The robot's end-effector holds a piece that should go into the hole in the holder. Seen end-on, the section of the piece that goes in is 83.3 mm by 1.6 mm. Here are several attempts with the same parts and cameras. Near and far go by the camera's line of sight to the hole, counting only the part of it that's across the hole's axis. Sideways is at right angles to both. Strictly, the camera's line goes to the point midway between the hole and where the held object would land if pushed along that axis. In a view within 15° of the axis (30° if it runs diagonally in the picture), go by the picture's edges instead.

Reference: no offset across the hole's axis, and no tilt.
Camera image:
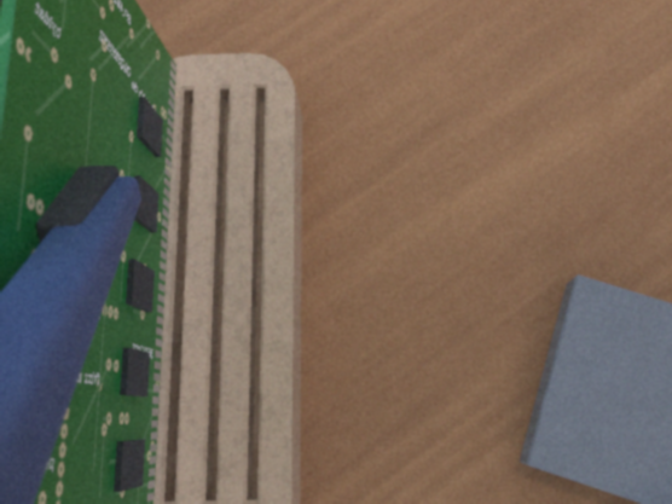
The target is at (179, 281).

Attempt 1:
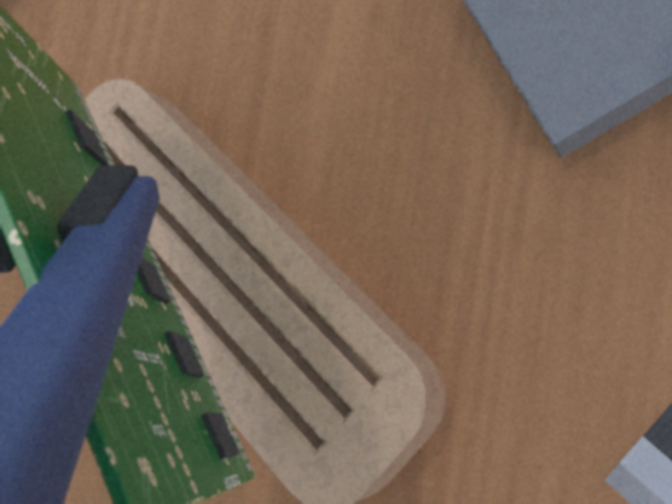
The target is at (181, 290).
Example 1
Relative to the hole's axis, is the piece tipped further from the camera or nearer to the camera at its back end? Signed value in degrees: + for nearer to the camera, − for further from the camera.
18
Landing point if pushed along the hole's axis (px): (188, 276)

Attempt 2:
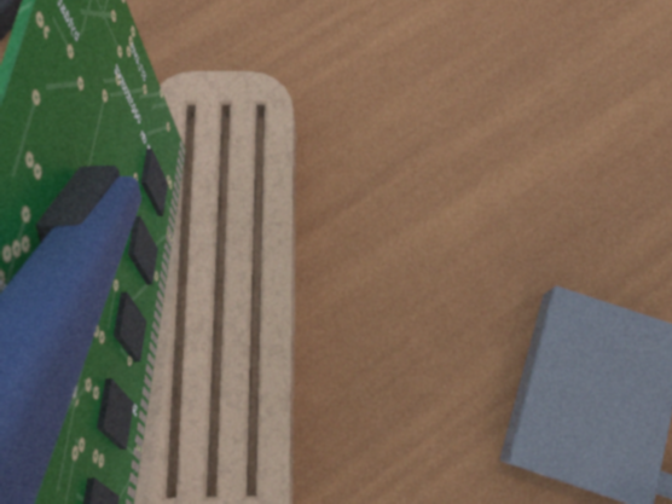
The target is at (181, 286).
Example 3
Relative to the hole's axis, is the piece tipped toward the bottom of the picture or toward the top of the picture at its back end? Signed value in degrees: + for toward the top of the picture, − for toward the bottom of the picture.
17
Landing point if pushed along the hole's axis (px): (179, 348)

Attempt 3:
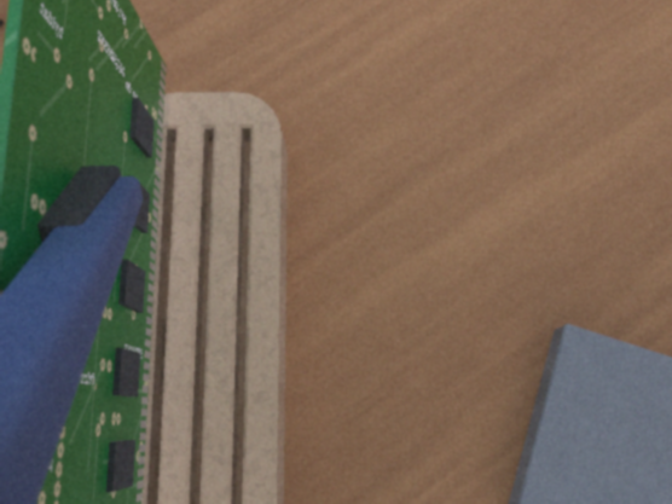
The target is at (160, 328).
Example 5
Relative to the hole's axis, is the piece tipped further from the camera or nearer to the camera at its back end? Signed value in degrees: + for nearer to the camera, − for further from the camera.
0
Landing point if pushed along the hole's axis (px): (163, 279)

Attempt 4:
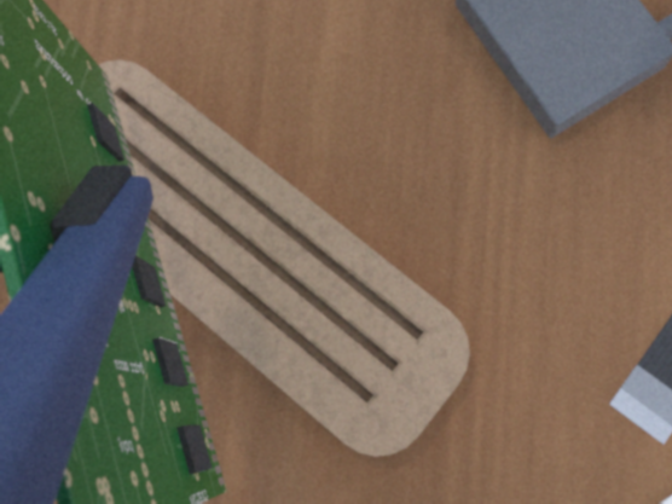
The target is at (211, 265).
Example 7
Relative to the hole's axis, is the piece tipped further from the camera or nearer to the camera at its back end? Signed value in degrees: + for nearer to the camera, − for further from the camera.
1
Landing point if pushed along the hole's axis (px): (181, 278)

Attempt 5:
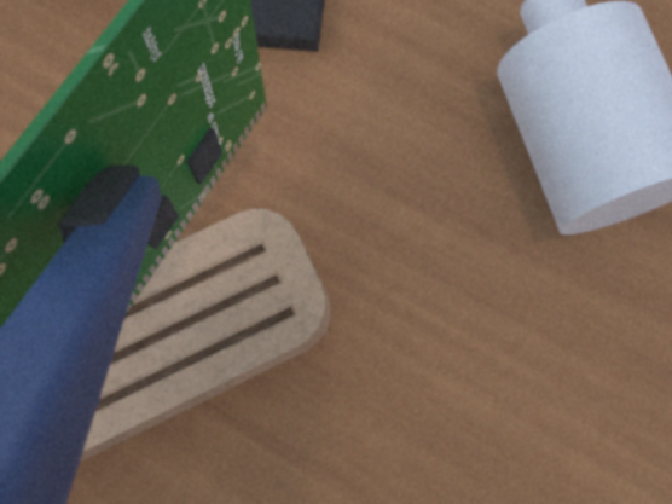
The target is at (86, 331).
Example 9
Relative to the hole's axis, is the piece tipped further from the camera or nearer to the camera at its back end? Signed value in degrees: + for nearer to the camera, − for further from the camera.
5
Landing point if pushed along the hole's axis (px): (182, 299)

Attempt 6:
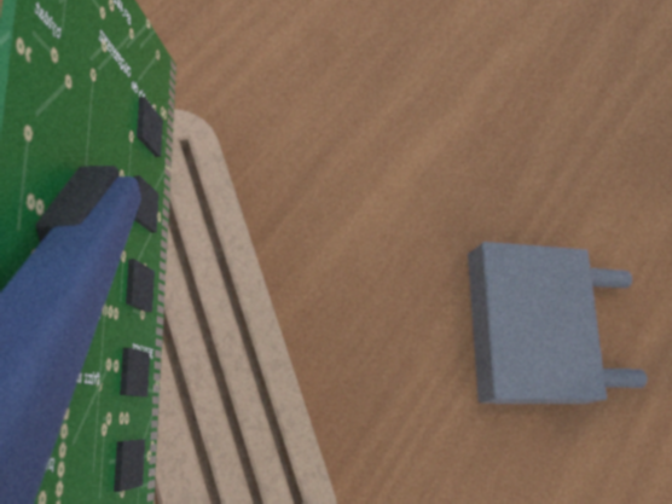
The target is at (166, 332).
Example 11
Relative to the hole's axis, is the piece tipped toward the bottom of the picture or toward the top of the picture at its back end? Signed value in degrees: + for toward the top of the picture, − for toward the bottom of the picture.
-6
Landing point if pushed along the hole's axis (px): (156, 296)

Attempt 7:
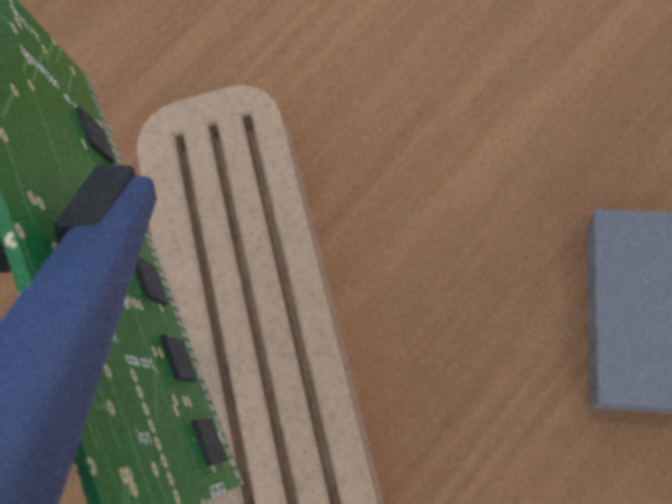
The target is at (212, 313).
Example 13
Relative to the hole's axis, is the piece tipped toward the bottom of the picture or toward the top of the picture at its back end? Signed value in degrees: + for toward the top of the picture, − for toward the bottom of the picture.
-5
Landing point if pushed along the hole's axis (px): (184, 289)
